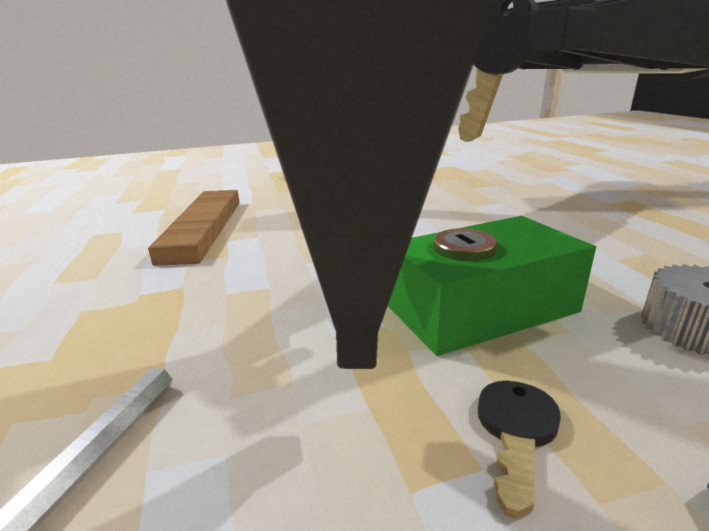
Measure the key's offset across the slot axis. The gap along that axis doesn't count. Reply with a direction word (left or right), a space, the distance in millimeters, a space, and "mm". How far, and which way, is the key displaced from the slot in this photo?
left 3 mm

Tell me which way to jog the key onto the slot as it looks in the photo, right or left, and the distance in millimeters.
Right, 3 millimeters

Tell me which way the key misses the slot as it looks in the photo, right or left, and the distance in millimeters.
Left, 3 millimeters

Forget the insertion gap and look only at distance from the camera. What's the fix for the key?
Move it toward the camera.

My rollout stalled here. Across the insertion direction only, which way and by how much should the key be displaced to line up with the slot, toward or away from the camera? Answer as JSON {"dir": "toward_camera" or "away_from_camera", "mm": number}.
{"dir": "toward_camera", "mm": 2}

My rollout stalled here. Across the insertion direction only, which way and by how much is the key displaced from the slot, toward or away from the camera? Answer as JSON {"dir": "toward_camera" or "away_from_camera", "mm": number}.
{"dir": "away_from_camera", "mm": 2}

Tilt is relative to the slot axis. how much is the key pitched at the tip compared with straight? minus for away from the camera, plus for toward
-6°

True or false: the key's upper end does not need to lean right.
true

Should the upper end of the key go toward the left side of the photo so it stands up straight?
Yes

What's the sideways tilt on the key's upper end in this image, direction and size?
Right, 14°
